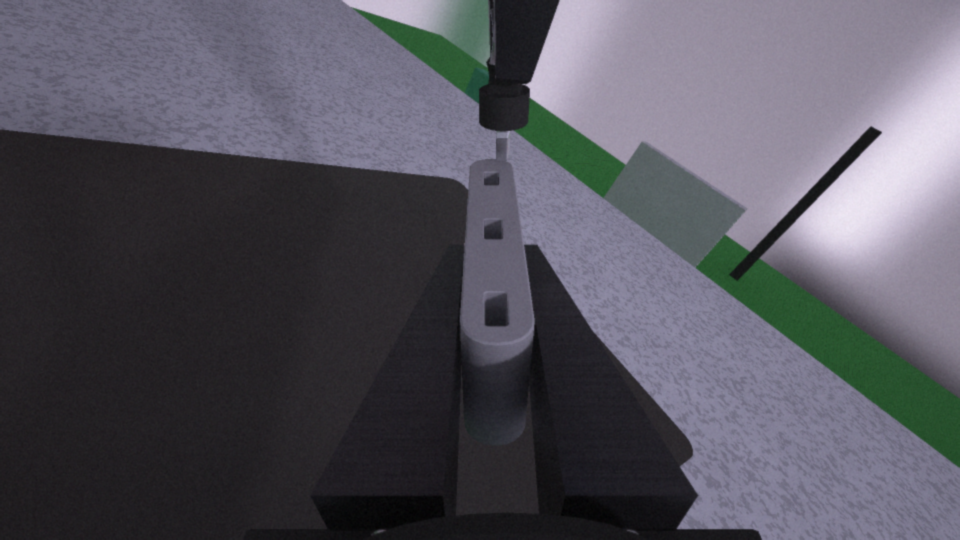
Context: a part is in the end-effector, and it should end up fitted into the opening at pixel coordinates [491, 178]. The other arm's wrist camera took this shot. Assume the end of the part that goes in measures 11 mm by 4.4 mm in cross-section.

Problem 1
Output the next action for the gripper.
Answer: Twist the part 7.2° anticlockwise, as seen from its tail end. Shift the part 0.41 cm to the left and 1.70 cm toward the viewer. Then guide it straight in.
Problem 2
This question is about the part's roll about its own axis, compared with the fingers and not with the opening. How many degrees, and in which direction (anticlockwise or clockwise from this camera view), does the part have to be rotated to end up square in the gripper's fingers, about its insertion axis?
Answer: 9.6°, anticlockwise
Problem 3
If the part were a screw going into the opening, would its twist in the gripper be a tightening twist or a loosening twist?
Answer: It would be a tightening twist of 9.6 degrees.
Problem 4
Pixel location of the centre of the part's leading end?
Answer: [502, 156]
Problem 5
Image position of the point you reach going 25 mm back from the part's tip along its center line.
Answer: [504, 89]
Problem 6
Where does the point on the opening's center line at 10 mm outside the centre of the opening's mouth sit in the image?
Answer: [491, 151]
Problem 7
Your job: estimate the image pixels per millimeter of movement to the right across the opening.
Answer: 2.7
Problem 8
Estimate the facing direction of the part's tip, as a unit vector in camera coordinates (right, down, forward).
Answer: [0.00, 0.84, 0.55]
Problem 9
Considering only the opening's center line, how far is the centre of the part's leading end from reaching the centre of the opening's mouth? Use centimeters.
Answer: 0.19 cm
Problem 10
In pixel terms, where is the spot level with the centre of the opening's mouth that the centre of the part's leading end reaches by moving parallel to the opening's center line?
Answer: [502, 160]
